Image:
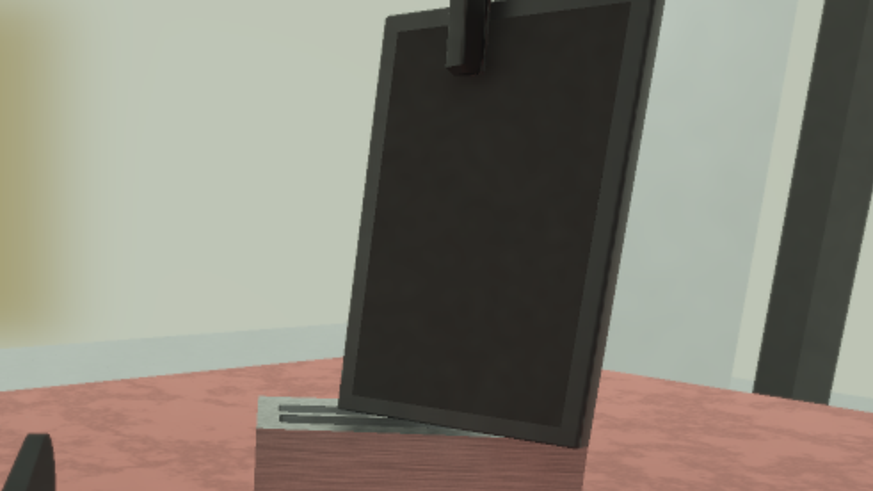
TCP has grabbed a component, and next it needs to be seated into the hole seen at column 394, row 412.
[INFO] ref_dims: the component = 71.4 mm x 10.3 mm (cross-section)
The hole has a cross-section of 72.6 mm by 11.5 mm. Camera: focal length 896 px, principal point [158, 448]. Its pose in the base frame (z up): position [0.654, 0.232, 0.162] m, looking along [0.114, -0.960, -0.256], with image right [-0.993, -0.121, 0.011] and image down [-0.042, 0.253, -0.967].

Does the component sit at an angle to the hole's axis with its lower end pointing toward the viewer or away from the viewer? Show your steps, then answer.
If it were straight, the component would be seen about 77° from end-on
It's seen about 84° from end-on
Its back end leans 84 - 77 = 7° away from the viewer, so its lower end points toward the viewer
So: toward
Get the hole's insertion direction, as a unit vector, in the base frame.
[0.00, 0.00, -1.00]
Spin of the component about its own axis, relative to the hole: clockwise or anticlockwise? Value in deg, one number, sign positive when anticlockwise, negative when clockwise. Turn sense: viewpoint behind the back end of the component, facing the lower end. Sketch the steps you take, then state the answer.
Across its lower end, its midline runs from [345, 408] to [581, 448]
Matched to the hole, that would run from [329, 414] to [579, 439]
So it's rolled about 34° clockwise
So: -34
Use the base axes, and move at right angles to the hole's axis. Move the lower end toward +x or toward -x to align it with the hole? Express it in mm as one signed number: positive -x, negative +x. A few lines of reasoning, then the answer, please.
Move to the right ≈ -17.1 mm, along [-0.98, 0.17, 0.00]
Move away from the viewer ≈ 20.8 mm, along [-0.17, -0.98, 0.00]
x: -17.1 × -0.98 + 20.8 × -0.17 = 13.2 mm
So: -13.2
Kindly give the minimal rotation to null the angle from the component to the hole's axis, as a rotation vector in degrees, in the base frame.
[-6, 4, 0]
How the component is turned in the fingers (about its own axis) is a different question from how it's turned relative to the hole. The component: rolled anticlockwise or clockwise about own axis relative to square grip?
anticlockwise
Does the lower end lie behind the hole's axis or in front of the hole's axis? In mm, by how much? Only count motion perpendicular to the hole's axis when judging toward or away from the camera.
Can't tell exactly from this view: somewhere between 27.0 mm in front and 15.0 mm in front. A closer look or another angle would help.
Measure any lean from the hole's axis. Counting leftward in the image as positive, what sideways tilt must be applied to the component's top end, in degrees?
3°
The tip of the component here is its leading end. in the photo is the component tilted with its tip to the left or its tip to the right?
left
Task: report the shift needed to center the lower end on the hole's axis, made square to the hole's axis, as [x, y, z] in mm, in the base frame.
[13.2, -23.5, 0.0]
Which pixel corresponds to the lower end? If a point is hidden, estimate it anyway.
[453, 426]
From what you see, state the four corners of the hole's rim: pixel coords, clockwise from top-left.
[278, 404], [509, 412], [519, 420], [278, 411]
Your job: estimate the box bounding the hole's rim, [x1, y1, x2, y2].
[278, 404, 519, 420]
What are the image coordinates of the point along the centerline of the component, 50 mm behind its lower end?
[479, 249]
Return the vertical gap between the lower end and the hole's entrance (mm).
1.4 mm
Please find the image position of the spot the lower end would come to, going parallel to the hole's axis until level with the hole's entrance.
[452, 431]
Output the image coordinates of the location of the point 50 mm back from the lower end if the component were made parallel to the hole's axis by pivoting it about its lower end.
[470, 248]
